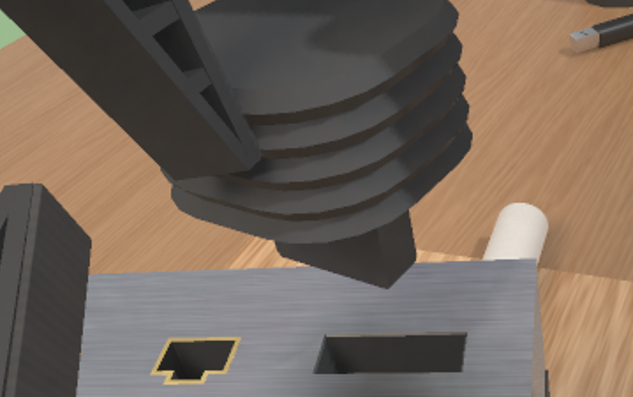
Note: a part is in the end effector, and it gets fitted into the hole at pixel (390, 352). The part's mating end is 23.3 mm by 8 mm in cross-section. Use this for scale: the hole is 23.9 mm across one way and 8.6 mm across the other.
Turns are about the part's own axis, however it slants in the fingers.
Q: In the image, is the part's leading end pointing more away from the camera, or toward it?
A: away

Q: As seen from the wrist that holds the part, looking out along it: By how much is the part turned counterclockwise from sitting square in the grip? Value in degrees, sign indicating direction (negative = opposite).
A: -11
